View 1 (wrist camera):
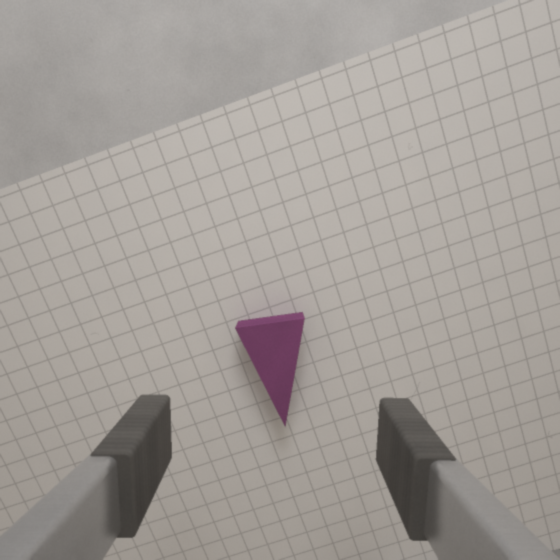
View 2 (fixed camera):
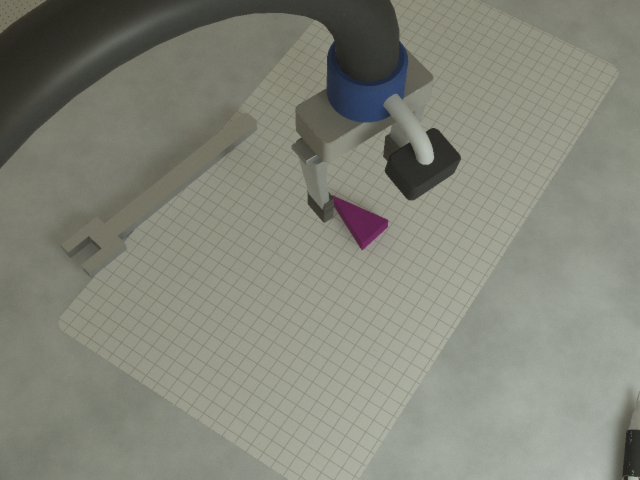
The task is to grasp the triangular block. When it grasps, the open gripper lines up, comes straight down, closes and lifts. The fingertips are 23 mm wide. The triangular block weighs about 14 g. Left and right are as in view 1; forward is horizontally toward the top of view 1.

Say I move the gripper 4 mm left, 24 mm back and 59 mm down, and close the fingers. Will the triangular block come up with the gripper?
Yes.

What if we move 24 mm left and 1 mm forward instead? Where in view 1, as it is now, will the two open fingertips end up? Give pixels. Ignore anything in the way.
(104, 424) and (311, 427)

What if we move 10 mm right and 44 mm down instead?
(219, 375) and (370, 377)

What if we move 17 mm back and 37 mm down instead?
(197, 414) and (352, 416)

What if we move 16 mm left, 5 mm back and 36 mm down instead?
(163, 392) and (321, 394)

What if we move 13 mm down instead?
(182, 408) and (367, 410)

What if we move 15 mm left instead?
(130, 427) and (336, 430)

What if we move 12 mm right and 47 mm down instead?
(226, 372) and (373, 374)
